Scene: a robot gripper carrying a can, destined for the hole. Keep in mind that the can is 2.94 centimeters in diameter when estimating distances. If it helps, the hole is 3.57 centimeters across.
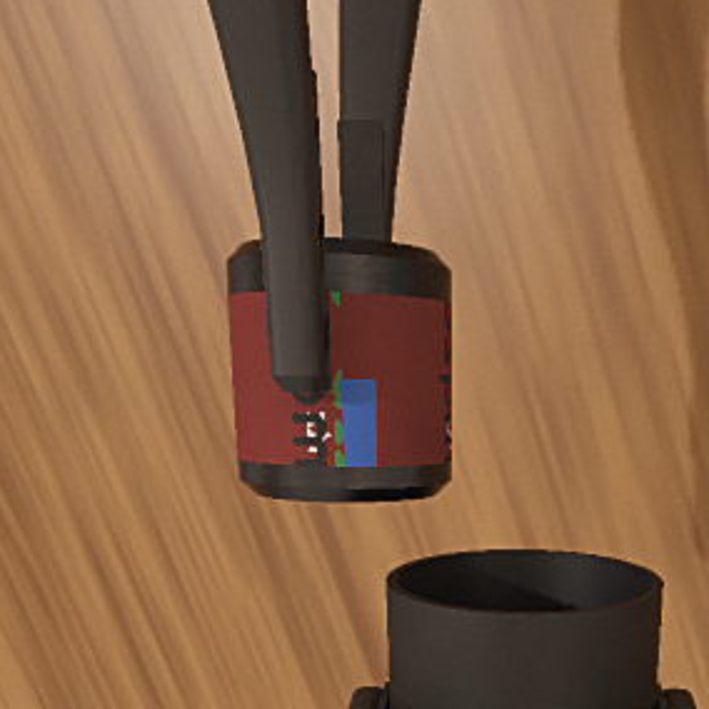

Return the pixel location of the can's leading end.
(347, 492)

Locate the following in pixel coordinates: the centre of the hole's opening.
(524, 577)

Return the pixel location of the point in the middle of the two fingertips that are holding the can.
(341, 382)

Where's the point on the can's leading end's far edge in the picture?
(354, 484)

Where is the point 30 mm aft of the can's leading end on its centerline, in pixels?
(340, 264)

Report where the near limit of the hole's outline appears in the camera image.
(537, 611)

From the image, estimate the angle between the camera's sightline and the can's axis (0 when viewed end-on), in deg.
84°

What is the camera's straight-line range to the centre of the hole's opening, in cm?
14.0 cm

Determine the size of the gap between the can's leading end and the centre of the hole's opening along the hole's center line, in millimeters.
10.4 mm

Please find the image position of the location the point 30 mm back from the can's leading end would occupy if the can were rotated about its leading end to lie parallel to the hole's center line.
(337, 263)

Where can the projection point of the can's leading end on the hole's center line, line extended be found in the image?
(526, 502)

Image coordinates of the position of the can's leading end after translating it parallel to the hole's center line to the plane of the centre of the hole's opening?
(350, 564)

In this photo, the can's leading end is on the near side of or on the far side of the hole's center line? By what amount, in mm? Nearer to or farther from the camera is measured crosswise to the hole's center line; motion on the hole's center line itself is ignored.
far side, 8.4 mm

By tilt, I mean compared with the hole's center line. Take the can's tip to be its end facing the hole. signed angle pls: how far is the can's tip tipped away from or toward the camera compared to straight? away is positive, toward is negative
-3°

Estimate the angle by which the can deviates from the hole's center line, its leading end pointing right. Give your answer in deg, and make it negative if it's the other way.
-1

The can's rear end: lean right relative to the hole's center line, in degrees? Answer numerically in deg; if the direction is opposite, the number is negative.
1
